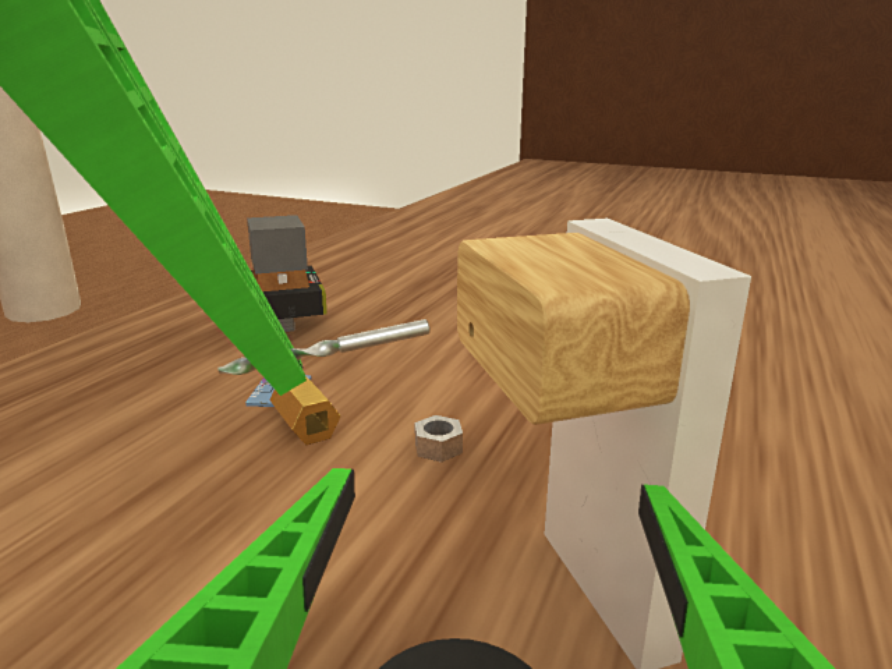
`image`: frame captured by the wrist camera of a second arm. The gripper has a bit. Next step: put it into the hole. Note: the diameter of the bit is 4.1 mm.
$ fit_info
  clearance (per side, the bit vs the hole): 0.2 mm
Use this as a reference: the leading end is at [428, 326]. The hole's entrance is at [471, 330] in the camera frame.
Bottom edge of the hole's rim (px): [472, 338]
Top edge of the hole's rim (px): [470, 322]
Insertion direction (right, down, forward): [0.95, -0.10, 0.29]
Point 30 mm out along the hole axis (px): [361, 342]
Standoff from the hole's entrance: 12 mm
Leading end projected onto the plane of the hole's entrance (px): [471, 321]
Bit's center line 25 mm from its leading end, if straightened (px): [333, 336]
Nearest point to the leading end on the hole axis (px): [428, 335]

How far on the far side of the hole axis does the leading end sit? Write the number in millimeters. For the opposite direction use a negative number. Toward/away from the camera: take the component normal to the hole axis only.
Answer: -1

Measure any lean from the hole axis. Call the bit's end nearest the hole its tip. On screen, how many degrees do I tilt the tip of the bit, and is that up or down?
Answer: 6°, down

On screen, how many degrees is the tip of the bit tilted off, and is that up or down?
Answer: 6°, up

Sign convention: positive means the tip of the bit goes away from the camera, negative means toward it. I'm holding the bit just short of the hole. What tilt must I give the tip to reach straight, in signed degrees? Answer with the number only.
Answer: 3

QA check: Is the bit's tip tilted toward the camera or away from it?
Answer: The tip is tilted 3° toward the camera.
